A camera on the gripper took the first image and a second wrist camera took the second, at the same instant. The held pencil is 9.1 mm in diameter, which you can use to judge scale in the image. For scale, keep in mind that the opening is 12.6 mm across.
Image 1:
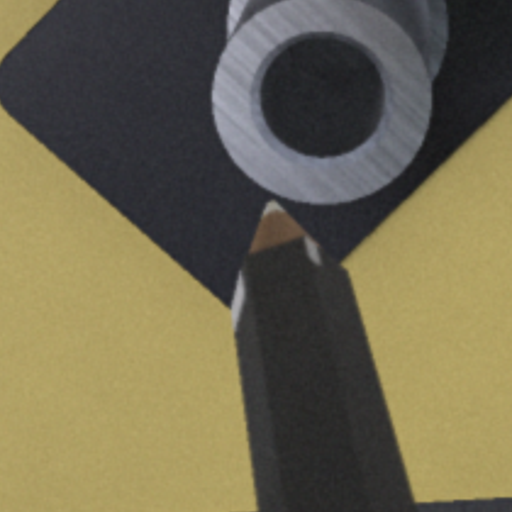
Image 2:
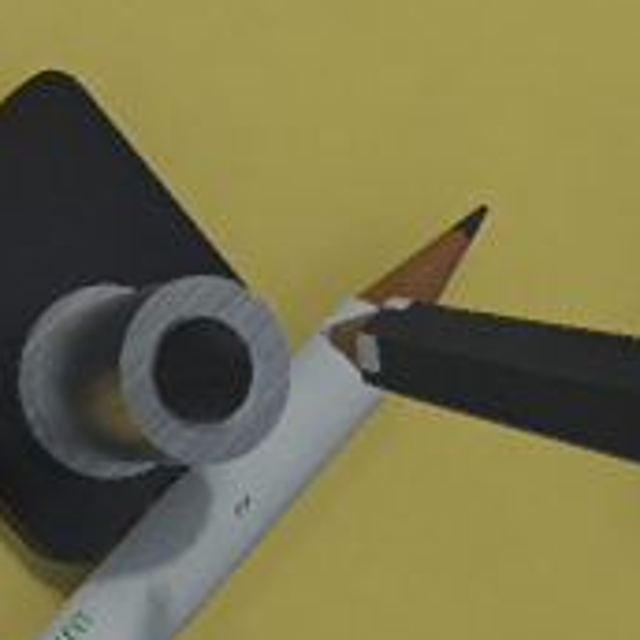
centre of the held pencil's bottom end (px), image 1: x=272, y=206
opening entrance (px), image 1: x=322, y=100
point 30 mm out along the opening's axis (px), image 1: x=298, y=207
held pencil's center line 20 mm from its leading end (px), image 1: x=296, y=321
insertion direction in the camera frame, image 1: [-0.02, -0.23, 0.97]
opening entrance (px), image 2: x=207, y=370
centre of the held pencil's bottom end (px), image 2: x=324, y=331
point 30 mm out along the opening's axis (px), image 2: x=344, y=354
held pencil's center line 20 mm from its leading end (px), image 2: x=426, y=354
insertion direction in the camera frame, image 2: [-0.37, 0.00, 0.93]
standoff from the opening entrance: 28 mm
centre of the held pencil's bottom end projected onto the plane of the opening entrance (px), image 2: x=201, y=349
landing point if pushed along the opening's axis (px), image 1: x=298, y=108

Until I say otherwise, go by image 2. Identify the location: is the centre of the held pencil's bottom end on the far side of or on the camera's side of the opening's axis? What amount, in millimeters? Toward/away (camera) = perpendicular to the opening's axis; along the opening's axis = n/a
0 mm

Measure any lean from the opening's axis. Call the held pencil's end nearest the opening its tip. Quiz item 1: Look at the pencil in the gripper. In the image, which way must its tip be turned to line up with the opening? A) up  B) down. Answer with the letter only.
B

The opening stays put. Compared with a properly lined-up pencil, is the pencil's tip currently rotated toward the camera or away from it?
The tip is rotated 6° away from the camera.
